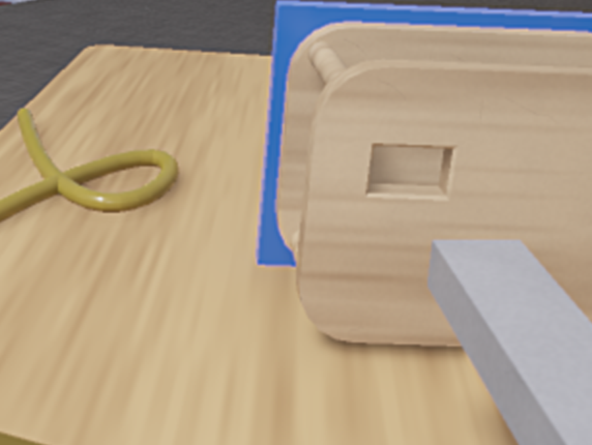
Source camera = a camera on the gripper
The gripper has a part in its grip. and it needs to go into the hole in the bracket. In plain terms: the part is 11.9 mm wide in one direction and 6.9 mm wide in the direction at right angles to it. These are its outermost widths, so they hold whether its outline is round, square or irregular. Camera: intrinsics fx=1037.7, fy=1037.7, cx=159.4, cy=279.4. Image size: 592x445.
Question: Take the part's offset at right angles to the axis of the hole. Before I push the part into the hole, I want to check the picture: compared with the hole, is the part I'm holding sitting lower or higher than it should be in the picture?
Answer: lower
